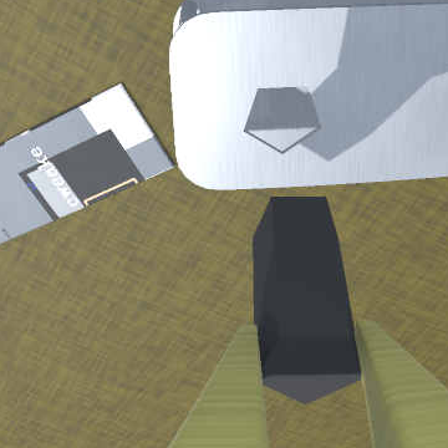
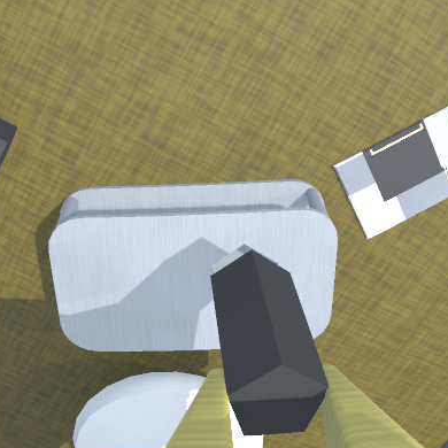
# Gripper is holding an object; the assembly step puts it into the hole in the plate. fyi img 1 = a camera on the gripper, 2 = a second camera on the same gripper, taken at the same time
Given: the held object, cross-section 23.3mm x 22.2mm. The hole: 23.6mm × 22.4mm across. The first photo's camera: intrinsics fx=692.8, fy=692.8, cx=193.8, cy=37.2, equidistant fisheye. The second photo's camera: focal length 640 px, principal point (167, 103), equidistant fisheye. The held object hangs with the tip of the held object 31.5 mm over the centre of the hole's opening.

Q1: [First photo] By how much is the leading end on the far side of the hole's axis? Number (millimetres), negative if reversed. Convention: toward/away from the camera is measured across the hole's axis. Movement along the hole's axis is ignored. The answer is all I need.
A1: 16.8
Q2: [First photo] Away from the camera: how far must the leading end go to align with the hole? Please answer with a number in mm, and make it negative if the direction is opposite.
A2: -16.8
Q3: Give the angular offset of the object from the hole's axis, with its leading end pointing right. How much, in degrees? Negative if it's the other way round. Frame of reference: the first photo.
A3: 2
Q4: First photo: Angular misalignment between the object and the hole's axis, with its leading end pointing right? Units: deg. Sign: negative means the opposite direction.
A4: 2
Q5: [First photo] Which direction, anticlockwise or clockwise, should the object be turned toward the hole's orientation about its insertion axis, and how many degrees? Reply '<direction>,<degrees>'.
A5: anticlockwise,2
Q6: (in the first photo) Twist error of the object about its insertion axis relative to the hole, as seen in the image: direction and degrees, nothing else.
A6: clockwise 2°
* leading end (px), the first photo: (296, 226)
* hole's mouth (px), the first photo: (282, 118)
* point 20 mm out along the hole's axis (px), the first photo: (289, 151)
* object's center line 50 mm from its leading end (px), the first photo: (310, 365)
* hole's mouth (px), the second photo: (244, 274)
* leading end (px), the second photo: (249, 285)
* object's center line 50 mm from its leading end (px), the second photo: (277, 401)
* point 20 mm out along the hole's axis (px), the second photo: (249, 308)
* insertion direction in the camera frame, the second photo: [0.02, -0.31, 0.95]
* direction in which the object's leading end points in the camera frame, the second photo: [-0.02, -0.29, 0.96]
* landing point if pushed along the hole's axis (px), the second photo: (241, 232)
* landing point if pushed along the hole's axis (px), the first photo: (285, 166)
